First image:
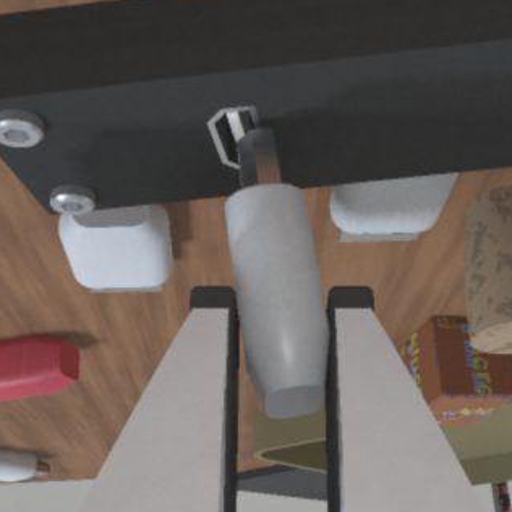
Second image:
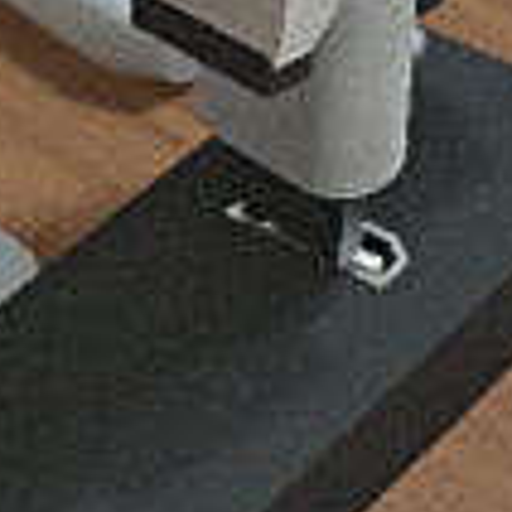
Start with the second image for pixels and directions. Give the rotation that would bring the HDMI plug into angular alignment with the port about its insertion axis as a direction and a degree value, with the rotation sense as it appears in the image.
anticlockwise 7 deg
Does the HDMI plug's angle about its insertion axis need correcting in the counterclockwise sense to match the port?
Yes.
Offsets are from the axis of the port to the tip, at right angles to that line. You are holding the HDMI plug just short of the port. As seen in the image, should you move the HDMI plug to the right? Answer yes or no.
Yes
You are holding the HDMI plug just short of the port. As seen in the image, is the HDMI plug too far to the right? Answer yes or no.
No
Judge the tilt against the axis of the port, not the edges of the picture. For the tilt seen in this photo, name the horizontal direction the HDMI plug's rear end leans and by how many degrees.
Left, 2°
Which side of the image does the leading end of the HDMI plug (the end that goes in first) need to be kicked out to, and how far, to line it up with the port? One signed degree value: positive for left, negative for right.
2°
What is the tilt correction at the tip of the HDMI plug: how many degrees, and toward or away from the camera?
6° toward the camera
